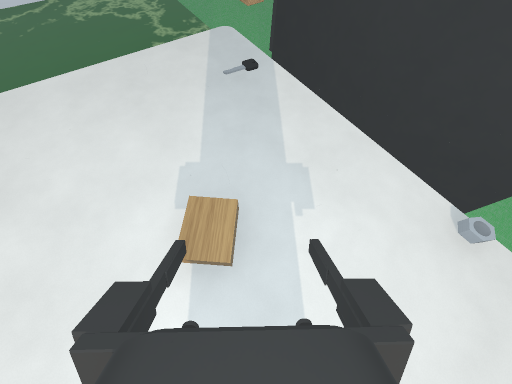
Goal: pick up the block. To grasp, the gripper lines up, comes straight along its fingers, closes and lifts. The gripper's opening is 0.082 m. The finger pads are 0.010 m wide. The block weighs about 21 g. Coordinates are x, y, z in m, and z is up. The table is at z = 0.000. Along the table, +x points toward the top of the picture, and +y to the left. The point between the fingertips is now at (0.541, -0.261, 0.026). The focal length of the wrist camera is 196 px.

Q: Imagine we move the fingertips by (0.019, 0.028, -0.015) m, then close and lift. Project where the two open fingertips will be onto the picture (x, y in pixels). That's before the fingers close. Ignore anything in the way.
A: (158, 225) and (264, 224)

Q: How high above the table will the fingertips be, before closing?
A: 0.011 m

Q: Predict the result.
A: It's held firmly, and lifts cleanly.

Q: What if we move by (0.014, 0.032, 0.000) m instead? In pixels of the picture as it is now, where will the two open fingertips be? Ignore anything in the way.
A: (141, 224) and (260, 224)

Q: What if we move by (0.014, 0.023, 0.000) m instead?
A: (155, 225) and (273, 225)

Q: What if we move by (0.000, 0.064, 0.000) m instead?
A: (86, 245) and (213, 244)
